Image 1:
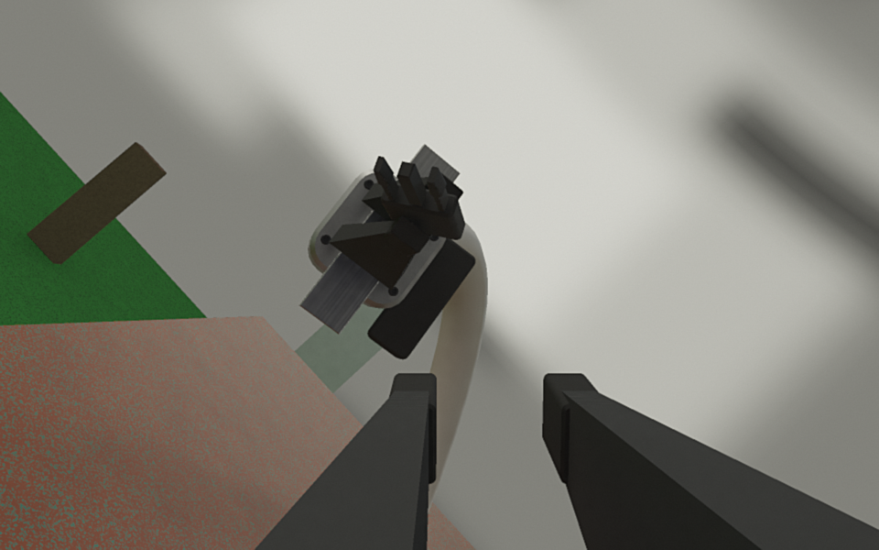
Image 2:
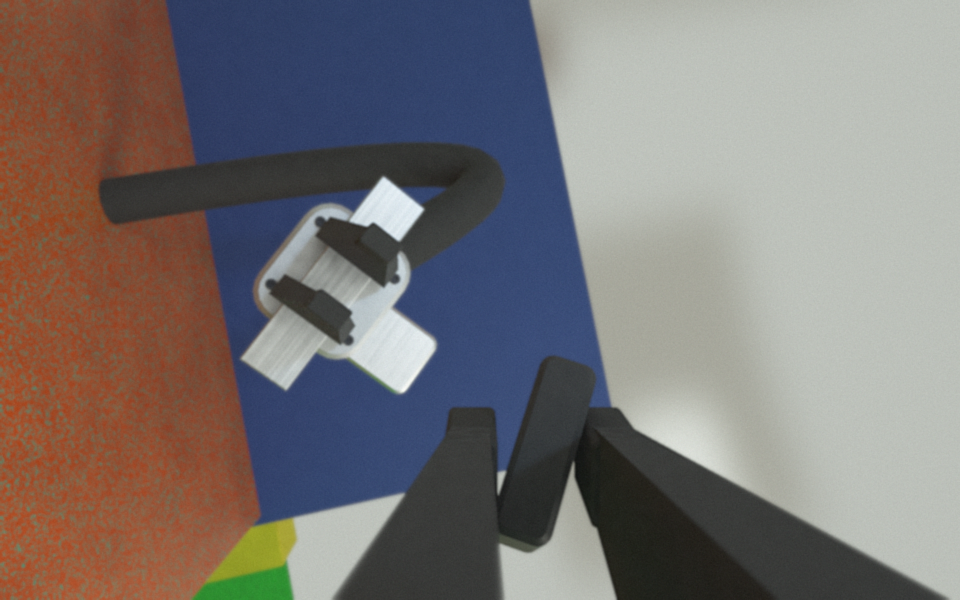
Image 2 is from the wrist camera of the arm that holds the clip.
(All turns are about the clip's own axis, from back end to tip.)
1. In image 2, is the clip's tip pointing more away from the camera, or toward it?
away
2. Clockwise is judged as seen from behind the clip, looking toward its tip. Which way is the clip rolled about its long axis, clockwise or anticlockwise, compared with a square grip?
clockwise
